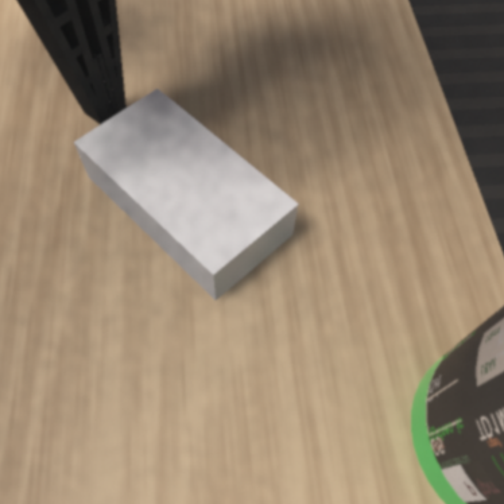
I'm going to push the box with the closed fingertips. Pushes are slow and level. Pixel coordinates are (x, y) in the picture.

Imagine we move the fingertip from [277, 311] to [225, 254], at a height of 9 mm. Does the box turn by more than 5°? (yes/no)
no
